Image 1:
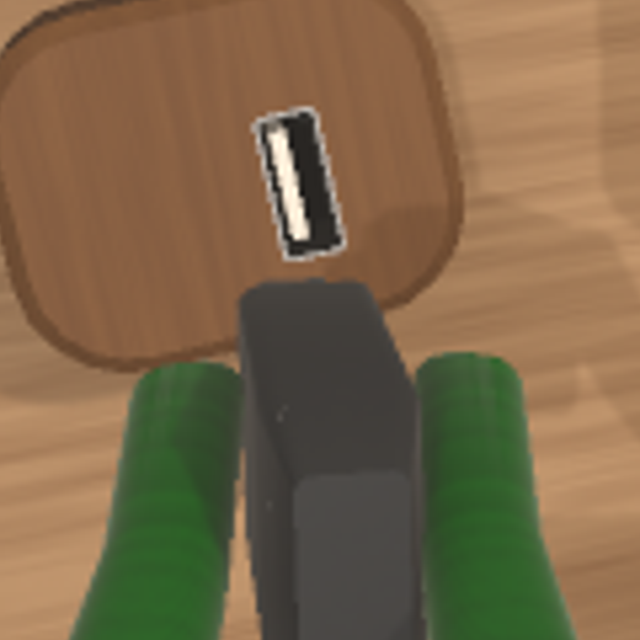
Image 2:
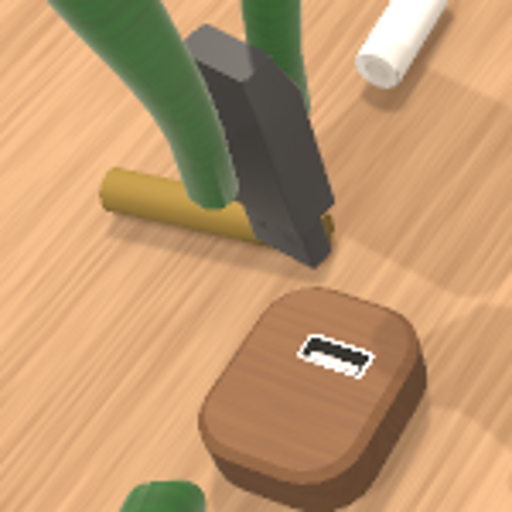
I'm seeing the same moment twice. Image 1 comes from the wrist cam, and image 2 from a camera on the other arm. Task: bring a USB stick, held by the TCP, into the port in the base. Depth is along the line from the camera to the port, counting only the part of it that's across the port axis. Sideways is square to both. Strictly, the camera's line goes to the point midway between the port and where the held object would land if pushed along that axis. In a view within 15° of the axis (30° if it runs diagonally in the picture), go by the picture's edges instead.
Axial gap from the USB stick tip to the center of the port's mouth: 40.4 mm
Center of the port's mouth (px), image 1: (300, 184)
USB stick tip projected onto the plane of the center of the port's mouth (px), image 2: (343, 380)
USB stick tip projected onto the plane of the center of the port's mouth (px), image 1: (262, 239)
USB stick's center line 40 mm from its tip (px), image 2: (227, 63)
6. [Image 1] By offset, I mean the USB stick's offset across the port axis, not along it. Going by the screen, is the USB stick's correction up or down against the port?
The correction is up on the screen.
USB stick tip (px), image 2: (293, 244)
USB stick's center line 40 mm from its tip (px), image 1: (350, 570)
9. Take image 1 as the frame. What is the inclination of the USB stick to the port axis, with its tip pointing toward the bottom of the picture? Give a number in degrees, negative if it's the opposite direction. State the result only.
0
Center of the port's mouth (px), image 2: (335, 355)
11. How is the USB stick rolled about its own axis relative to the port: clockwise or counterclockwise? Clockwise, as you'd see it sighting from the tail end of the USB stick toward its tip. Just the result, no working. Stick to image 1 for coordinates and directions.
Clockwise
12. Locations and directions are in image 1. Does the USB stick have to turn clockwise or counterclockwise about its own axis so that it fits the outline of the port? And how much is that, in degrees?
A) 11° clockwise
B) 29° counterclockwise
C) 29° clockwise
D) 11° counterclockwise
D
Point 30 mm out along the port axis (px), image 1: (330, 261)
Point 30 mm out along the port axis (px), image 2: (299, 257)
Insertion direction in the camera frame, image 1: [-0.22, -0.18, 0.96]
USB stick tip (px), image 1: (295, 364)
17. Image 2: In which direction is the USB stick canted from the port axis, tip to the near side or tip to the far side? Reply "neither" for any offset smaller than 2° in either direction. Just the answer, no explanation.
neither
